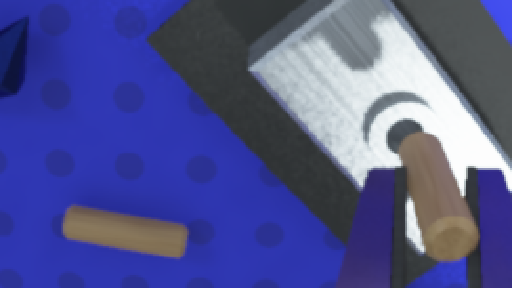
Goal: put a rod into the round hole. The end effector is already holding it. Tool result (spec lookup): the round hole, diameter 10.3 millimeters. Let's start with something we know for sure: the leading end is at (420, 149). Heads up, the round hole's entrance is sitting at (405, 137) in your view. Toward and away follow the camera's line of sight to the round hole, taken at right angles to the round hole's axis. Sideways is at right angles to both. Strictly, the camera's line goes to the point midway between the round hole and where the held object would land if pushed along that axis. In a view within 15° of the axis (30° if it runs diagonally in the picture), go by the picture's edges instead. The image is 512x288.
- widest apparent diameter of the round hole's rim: 42 px
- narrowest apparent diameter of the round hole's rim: 37 px
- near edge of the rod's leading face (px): (414, 135)
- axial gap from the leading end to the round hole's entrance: 18.6 mm
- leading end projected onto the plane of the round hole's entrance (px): (404, 116)
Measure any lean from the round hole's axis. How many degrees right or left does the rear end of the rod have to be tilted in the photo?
3° right.
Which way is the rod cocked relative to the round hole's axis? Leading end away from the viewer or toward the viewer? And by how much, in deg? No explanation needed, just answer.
0 degrees
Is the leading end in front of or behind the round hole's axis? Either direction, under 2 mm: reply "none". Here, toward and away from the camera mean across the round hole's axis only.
in front
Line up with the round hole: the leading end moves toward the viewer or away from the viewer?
away
